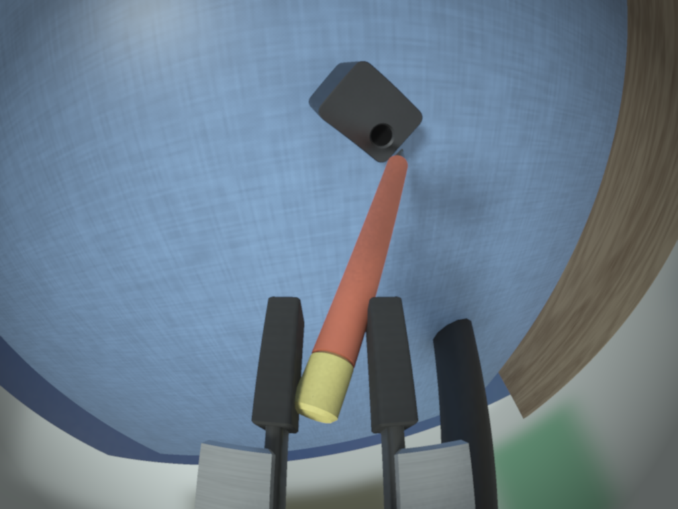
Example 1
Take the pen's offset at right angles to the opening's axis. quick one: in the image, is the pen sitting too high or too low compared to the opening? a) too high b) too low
b

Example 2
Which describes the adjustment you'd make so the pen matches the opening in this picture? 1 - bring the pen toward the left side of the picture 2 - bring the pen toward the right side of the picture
1

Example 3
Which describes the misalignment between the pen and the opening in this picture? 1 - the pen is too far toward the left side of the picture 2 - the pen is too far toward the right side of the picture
2

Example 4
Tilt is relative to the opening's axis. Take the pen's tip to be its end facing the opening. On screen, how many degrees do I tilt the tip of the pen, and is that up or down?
6°, down

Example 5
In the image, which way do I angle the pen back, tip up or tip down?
Tip down

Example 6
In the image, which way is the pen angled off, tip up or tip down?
Tip up

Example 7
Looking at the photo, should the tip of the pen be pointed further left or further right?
It should be pointed further left.
